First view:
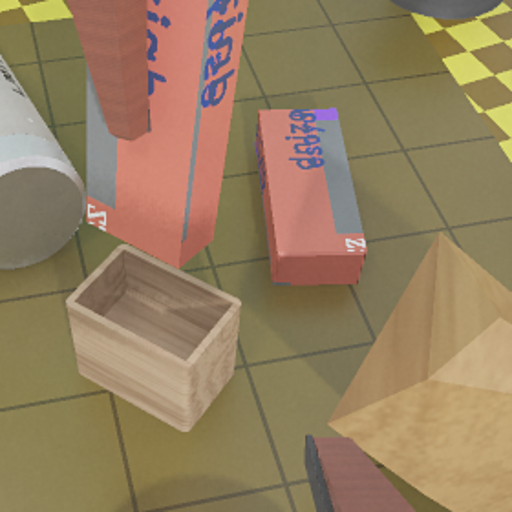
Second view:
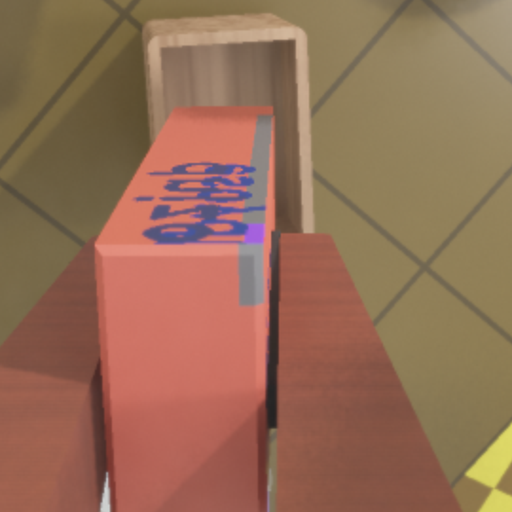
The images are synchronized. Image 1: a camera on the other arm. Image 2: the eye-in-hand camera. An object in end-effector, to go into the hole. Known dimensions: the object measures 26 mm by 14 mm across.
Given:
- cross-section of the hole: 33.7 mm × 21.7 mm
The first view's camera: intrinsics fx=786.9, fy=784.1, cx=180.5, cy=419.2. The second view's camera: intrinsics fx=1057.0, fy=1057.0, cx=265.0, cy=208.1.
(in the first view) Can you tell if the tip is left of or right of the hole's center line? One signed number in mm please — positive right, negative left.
-0.3
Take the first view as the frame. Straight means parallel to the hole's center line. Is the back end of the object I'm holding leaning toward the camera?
No.
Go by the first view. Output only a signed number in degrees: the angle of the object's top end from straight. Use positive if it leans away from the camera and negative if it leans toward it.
8
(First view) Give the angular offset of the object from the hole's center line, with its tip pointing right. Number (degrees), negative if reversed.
-5
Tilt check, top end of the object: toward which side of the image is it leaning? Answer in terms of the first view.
Right
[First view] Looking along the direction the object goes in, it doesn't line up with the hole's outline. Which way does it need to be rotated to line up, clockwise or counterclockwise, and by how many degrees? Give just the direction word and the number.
counterclockwise 2
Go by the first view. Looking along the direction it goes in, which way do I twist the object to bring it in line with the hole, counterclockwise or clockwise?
Twist it 2° counterclockwise.
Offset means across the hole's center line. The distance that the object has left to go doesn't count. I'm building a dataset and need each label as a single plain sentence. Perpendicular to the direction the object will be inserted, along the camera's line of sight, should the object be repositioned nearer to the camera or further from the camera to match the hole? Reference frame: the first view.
It should be repositioned nearer to the camera.
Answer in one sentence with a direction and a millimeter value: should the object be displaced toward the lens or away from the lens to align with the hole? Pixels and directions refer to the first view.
It should be displaced 4.5 mm toward the lens.
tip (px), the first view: [149, 233]
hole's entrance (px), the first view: [153, 302]
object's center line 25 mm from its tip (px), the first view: [156, 134]
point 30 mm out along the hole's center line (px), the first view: [150, 211]
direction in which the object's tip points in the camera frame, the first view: [-0.09, 0.65, 0.76]
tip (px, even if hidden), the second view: [226, 193]
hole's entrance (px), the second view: [234, 146]
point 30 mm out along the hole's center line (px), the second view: [259, 190]
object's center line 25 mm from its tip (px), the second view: [215, 244]
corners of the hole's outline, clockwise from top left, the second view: [159, 47], [295, 38], [303, 239], [174, 251]
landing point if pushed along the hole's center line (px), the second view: [213, 165]
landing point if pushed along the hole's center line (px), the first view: [152, 288]
